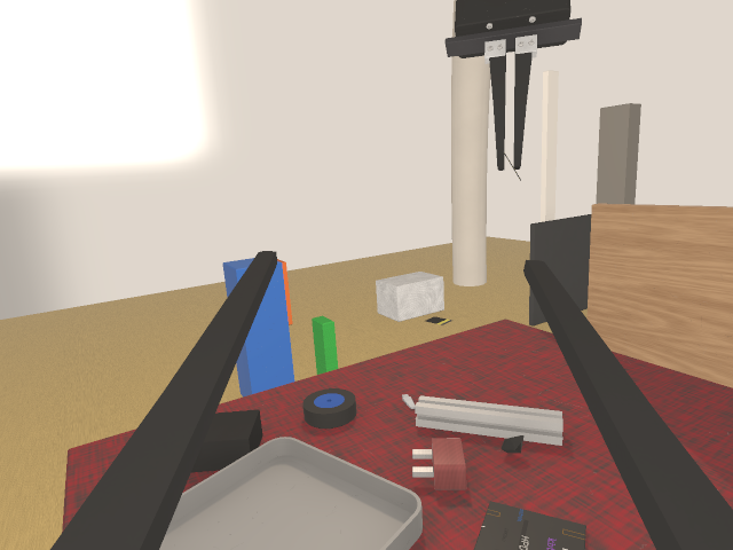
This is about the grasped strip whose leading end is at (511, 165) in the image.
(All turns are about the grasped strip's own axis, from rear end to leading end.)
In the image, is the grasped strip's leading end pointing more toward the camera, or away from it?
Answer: Toward
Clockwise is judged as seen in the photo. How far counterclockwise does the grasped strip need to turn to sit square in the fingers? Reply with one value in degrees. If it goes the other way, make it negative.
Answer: -29.9
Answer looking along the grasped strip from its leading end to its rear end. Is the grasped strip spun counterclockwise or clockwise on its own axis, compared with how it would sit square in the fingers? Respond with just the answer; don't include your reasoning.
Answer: Counterclockwise
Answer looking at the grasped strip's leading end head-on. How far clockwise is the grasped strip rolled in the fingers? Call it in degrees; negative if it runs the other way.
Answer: -29.9
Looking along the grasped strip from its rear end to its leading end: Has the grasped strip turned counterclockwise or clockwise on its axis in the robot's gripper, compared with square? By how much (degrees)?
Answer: Clockwise, 29.9°
